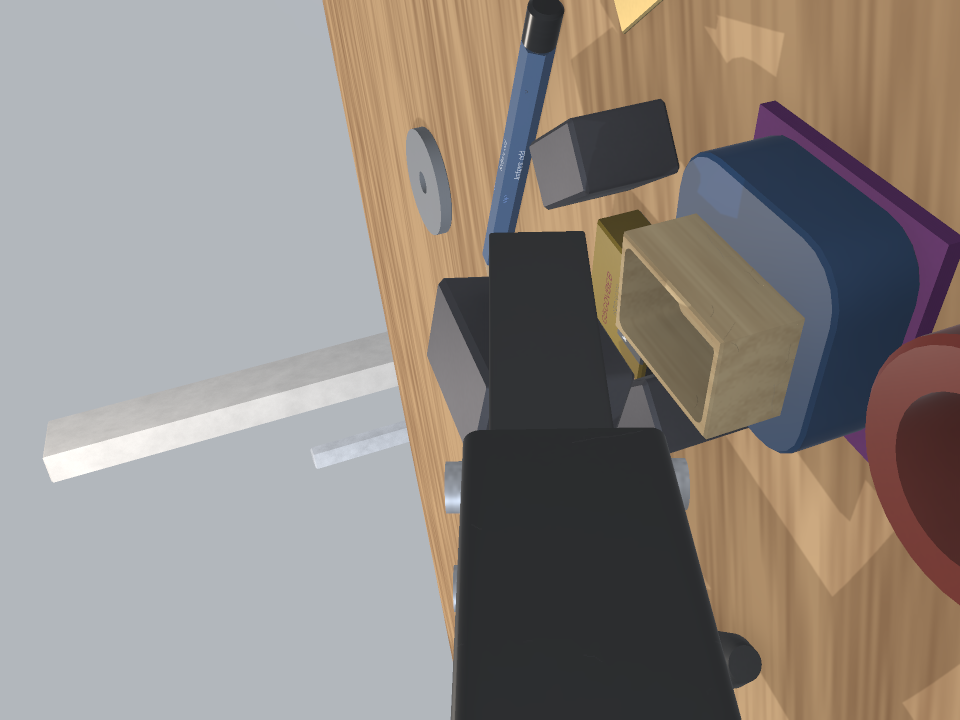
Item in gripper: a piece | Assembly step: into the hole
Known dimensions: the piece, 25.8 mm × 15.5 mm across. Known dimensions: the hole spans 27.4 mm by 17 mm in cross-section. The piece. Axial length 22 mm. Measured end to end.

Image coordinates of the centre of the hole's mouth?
(662, 333)

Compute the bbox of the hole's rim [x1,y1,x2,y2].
[618, 243, 715, 427]

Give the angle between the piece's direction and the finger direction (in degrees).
73°

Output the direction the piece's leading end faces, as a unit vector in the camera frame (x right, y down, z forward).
[0.94, -0.07, 0.33]

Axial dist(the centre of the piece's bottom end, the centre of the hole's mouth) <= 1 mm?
No

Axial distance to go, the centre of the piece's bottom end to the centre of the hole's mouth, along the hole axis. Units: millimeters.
14.1 mm

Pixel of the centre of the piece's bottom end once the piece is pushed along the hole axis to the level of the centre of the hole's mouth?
(672, 336)

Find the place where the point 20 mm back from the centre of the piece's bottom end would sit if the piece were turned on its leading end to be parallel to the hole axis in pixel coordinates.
(468, 395)

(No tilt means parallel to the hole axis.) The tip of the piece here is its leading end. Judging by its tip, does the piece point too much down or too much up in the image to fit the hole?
down

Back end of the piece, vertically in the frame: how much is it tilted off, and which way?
11°, up

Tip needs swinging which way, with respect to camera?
Toward the camera.

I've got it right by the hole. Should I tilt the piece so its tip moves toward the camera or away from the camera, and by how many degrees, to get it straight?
Tip toward the camera, 5°

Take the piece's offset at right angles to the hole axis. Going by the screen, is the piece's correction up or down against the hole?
The correction is up on the screen.

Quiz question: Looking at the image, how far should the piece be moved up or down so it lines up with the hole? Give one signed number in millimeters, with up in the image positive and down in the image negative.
+0.9 mm

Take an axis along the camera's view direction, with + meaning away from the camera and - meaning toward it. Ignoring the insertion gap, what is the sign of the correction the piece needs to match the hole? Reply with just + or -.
+

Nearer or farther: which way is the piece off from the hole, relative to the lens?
Nearer

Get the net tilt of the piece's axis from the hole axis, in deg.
12°
